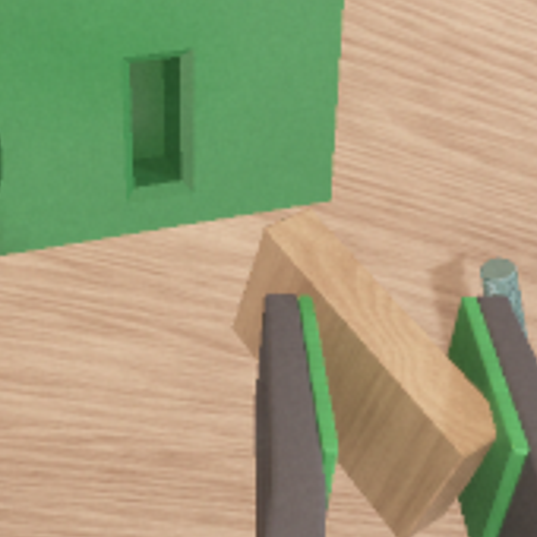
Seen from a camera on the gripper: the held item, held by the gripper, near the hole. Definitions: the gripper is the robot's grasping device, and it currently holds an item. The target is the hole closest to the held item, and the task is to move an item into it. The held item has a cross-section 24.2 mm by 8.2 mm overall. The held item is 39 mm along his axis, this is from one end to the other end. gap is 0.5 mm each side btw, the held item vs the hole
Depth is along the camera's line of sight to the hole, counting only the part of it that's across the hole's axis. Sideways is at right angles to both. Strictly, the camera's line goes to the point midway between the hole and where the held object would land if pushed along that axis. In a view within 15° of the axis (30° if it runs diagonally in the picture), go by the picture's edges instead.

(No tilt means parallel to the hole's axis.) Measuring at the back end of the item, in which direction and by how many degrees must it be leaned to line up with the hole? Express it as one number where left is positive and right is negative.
+6°
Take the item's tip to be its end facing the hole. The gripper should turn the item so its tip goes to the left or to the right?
So the tip goes to the right.
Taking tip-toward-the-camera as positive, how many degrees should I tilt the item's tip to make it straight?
-27 degrees
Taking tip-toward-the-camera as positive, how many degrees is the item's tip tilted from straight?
27 degrees
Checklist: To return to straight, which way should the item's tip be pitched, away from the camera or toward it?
The tip should be pitched 27° away from the camera.
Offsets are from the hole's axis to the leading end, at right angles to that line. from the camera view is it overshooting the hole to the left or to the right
to the right
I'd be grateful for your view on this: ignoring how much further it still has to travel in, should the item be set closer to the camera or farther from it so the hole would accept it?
closer
